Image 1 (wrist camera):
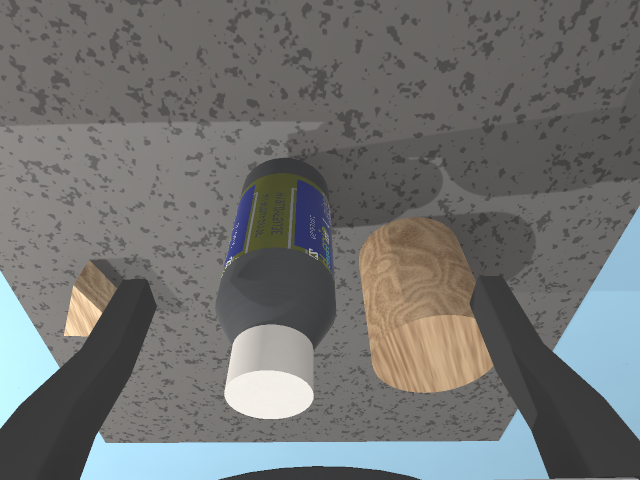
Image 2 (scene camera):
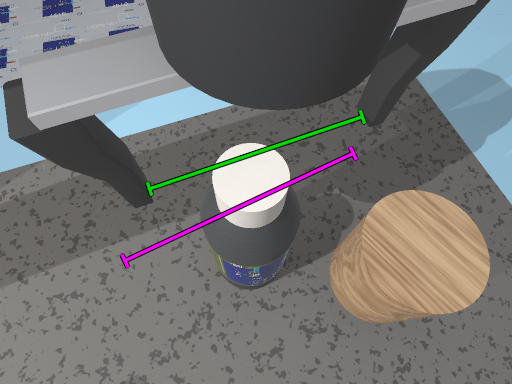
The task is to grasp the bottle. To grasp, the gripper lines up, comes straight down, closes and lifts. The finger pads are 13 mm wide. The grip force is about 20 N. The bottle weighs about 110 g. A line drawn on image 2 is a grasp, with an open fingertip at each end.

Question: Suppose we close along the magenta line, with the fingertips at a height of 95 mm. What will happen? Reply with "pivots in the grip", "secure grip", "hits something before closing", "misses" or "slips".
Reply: secure grip
